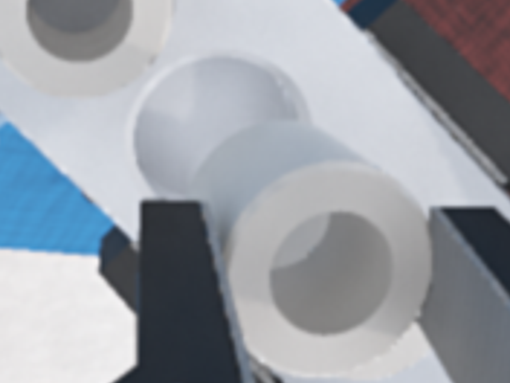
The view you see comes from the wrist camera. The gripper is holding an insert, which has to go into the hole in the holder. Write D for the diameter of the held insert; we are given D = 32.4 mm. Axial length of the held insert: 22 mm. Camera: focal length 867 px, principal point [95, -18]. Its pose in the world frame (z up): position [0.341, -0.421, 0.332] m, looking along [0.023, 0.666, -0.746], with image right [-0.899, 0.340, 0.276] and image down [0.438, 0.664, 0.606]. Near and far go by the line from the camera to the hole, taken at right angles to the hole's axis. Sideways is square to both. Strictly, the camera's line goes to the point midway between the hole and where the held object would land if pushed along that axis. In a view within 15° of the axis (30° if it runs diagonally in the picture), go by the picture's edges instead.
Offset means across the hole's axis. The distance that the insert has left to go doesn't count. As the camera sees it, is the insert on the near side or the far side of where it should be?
the far side
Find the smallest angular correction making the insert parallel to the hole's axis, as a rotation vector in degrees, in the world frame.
[-1, 5, 3]
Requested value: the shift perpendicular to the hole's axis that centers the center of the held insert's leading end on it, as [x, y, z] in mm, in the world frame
[2.8, -4.8, -2.9]
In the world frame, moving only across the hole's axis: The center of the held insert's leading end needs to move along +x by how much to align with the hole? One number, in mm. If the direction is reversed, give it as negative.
3
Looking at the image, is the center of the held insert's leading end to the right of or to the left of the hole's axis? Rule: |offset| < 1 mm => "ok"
right
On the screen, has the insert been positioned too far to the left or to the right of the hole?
It has been positioned too far to the right.
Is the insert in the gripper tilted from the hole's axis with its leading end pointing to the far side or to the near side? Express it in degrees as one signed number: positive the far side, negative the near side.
0
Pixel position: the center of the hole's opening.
[219, 141]
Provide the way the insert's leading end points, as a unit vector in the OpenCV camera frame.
[-0.15, -0.12, 0.98]
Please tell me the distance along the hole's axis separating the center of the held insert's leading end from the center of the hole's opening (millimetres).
24
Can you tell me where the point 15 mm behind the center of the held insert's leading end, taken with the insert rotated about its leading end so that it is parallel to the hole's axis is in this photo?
[304, 259]
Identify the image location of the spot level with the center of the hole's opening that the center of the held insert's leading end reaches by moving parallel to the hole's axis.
[244, 160]
